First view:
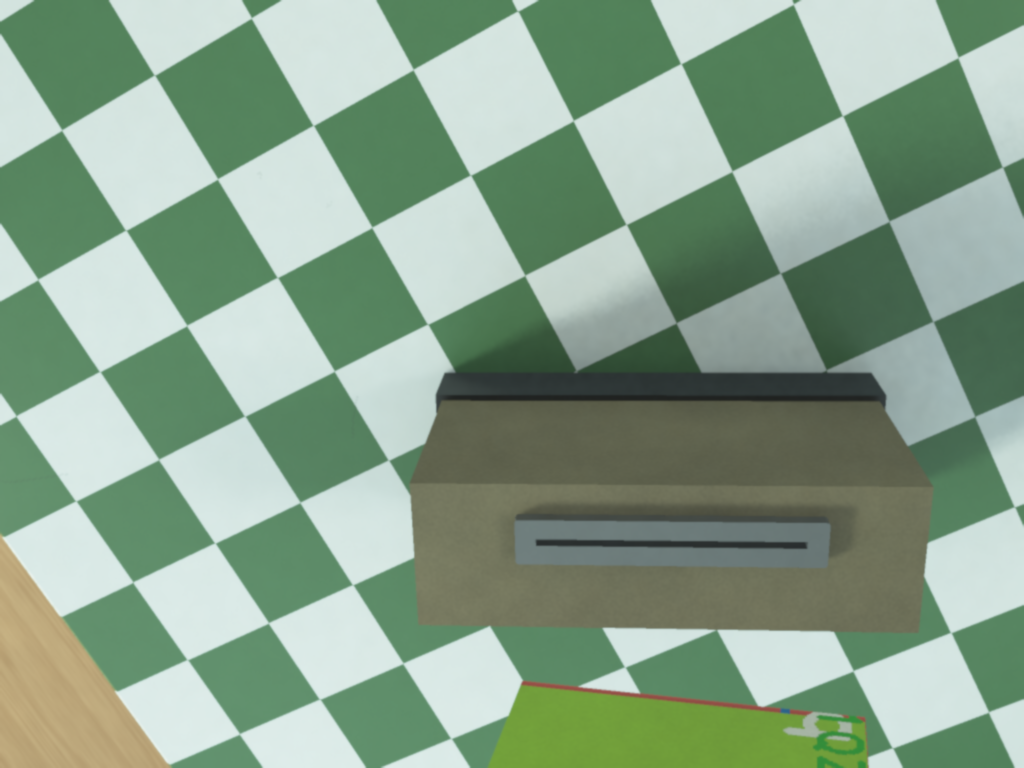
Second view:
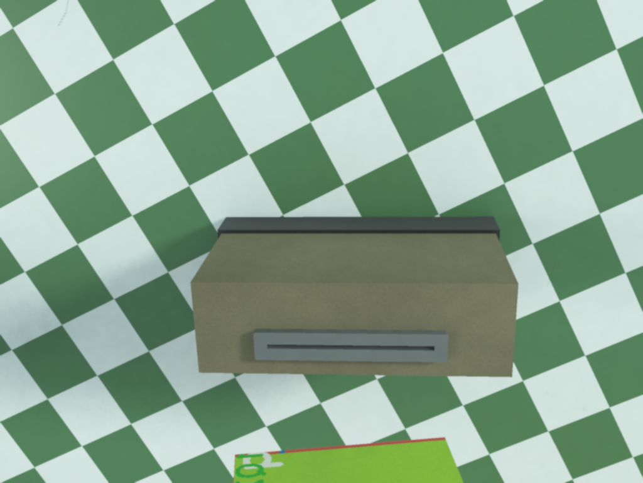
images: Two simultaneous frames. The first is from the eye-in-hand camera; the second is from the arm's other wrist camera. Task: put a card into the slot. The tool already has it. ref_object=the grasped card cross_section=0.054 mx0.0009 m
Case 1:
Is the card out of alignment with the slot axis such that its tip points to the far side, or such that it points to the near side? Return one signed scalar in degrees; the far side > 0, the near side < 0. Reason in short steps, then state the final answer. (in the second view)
If it were straight, the card would be seen about 36° from end-on
It's seen about 36° from end-on
Its tail end leans 36 - 36 = 0°
=> 0
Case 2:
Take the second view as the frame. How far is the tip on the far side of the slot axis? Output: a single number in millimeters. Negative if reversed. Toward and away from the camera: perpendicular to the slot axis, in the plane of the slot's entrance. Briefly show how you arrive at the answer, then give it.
The second view: tip at (340, 446), slot at (350, 347)
The first view: tip at (687, 700), slot at (670, 544)
Let g be the gap along the axis, d the offset away from the second view's camera, and s the offset to the right in the second view
s ≈ -0.1 mm
In the second view it looks 25.2 mm out along the axis: 0.47 g + 0.88 d = 25.2
In the first view it looks 24.6 mm out along the axis: 0.47 g - 0.87 d - 0.18 s = 24.6
Solving: g = 53.0 mm, d = 0.4 mm
=> +0.4
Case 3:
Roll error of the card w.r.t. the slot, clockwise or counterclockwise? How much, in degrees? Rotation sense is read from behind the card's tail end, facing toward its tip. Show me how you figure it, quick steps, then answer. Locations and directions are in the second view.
Across its tip, its midline runs from (240, 455) to (439, 438)
Matched to the slot, that would run from (240, 454) to (439, 439)
So it's rolled about 1° counterclockwise
=> 1° counterclockwise
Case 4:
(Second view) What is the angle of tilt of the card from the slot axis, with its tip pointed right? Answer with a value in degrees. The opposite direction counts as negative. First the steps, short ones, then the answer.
Tip at (340, 446)
10 mm back along its center line: (345, 471)
If it were straight, that would be at (338, 471)
The difference has a component of 6.5 px right
At about 4.12 px/mm, that's 6.5 / 4.12 = 1.6 mm
Its tail end leans asin(1.6 / 10) = 9° that way, so its tip points left
=> -9
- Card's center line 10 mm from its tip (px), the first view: (681, 739)
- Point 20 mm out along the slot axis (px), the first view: (675, 594)
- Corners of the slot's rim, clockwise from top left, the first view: (539, 539), (803, 542), (803, 548), (539, 546)
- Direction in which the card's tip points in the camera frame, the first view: [0.23, -0.33, 0.92]
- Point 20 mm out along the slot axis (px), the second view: (347, 379)
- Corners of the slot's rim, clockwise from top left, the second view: (269, 344), (432, 346), (432, 350), (269, 348)
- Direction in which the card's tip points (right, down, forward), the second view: [-0.09, -0.33, 0.94]
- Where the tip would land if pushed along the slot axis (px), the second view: (349, 347)
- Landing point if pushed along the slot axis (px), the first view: (670, 543)
